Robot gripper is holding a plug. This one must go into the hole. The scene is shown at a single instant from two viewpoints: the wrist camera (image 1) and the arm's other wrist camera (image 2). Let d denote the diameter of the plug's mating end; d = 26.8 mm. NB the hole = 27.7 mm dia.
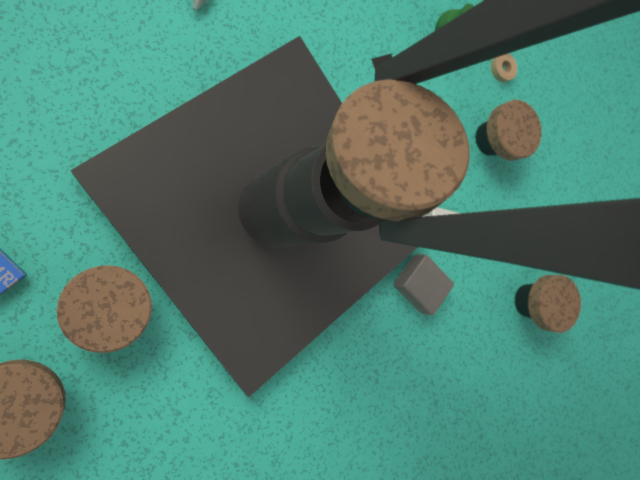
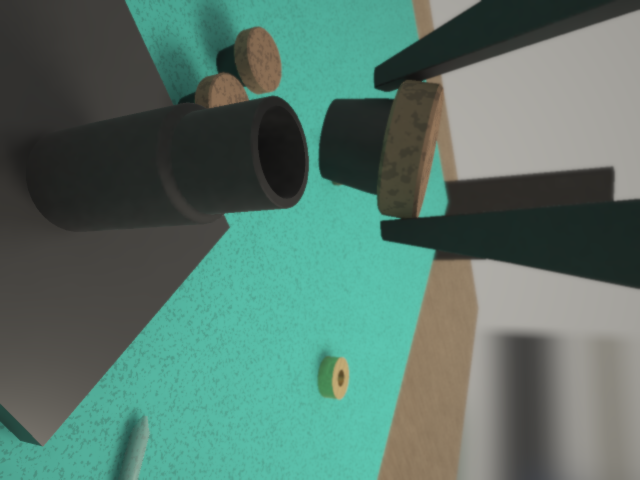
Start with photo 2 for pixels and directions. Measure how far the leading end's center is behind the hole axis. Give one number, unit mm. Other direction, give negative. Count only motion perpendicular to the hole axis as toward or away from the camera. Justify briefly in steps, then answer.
Photo 2: leading end at [331, 139], hole at [283, 152]
Photo 1: leading end at [371, 183], hole at [356, 182]
Let g be the gap along the axis, d the offset away from photo 2's camera, and s the offset downward in photo 2
s ≈ -1.9 mm
In photo 2 it looks 14.2 mm out along the axis: 0.87 g + 0.49 d = 14.2
In photo 1 it looks 4.5 mm out along the axis: 0.48 g - 0.87 d + 0.07 s = 4.5
Solving: g = 14.7 mm, d = 2.8 mm
Answer: 2.8
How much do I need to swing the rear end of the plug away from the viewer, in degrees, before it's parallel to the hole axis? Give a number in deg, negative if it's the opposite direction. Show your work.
If it were straight, the plug would be seen about 66° from end-on
It's seen about 75° from end-on
Its rear end leans 75 - 66 = 9° away from the viewer, so its leading end points toward the viewer
Answer: -9
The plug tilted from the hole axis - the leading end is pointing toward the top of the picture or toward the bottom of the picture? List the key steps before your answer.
Leading end at [331, 139]
20 mm back along its center line: [399, 150]
If it were straight, that would be at [397, 129]
The difference has a component of 20.5 px toward the bottom of the picture
At about 3.68 px/mm, that's 20.5 / 3.68 = 5.6 mm
Its rear end leans asin(5.6 / 20) = 16° that way, so its leading end points toward the top of the picture
Answer: up
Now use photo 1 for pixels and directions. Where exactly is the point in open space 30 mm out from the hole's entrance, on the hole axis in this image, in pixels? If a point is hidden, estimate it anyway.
[404, 167]
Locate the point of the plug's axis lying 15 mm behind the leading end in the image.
[387, 163]
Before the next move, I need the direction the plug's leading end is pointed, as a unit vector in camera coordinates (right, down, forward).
[-0.18, 0.28, 0.94]
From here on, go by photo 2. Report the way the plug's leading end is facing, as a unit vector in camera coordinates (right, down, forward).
[-0.95, -0.20, 0.25]
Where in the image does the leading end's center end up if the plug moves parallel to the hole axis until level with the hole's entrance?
[287, 145]
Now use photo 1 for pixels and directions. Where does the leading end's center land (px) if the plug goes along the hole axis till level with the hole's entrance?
[350, 189]
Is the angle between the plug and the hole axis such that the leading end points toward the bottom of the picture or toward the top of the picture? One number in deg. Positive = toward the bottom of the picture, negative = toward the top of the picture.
17
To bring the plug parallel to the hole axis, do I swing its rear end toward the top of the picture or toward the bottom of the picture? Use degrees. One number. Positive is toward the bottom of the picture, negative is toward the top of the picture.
17
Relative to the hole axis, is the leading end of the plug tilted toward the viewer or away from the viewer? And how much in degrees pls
7° away
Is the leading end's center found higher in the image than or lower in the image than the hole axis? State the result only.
lower
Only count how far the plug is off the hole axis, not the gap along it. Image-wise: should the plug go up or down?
Up
